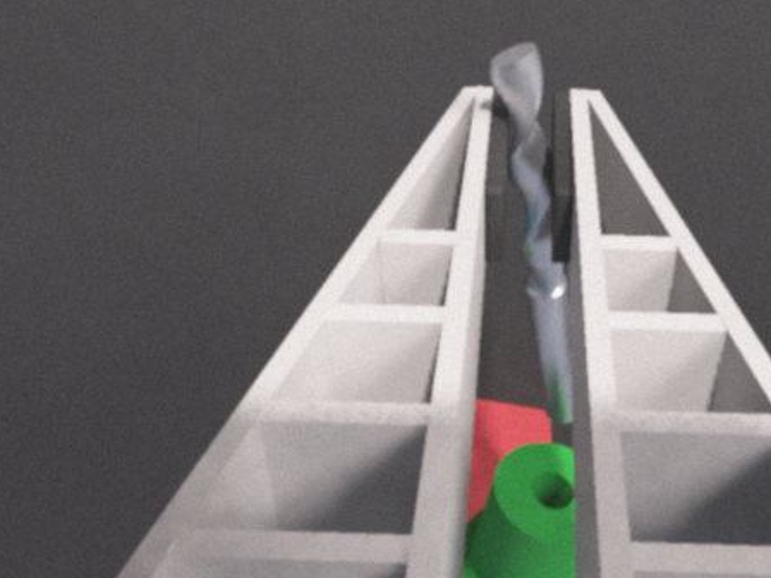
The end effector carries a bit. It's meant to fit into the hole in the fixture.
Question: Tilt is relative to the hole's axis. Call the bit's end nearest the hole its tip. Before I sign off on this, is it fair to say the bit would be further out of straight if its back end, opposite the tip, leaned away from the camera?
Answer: No
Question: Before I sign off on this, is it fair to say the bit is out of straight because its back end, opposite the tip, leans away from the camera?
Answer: No
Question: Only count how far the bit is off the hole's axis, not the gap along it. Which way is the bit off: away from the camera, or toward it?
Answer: away
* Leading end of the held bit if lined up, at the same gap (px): (565, 455)
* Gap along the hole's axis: 6.7 mm
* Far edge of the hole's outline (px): (558, 473)
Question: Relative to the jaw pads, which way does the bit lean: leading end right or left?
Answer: Right
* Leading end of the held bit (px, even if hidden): (563, 409)
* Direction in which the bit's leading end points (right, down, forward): [0.11, 0.74, 0.66]
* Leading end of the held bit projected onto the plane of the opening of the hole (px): (551, 443)
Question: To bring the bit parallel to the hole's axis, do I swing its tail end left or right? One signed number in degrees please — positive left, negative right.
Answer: -15
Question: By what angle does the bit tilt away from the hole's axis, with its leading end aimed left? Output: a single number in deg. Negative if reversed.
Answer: -15
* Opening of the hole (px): (552, 490)
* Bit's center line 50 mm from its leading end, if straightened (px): (681, 74)
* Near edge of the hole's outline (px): (546, 507)
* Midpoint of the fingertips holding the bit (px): (530, 123)
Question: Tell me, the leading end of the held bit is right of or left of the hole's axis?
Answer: Left
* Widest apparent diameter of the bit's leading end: 30 px
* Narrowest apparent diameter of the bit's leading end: 25 px
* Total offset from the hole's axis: 7.3 mm
